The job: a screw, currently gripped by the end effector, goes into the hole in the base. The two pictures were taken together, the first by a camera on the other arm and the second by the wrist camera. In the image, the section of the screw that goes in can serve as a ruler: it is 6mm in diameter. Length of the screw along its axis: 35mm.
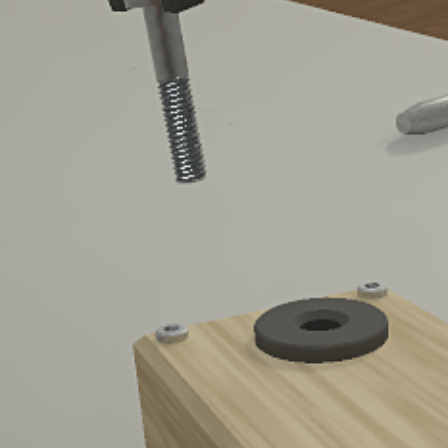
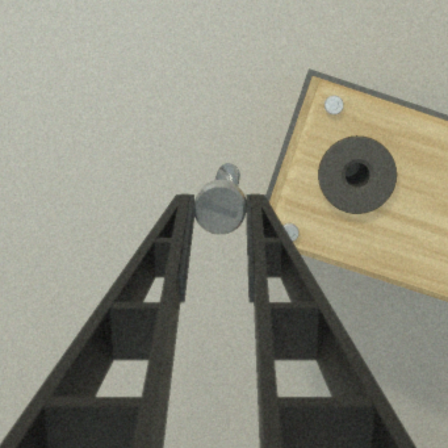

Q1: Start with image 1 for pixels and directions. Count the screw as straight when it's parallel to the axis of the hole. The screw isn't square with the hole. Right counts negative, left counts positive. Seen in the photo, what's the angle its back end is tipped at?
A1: 5°
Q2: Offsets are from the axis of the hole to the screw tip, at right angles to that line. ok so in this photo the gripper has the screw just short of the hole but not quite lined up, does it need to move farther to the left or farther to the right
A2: farther to the right
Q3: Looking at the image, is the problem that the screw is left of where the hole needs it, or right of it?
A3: It's left of it.
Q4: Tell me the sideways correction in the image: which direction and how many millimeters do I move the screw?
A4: Right, 20 mm
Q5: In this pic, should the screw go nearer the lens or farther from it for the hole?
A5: Nearer
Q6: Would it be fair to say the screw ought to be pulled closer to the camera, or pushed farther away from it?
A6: pulled
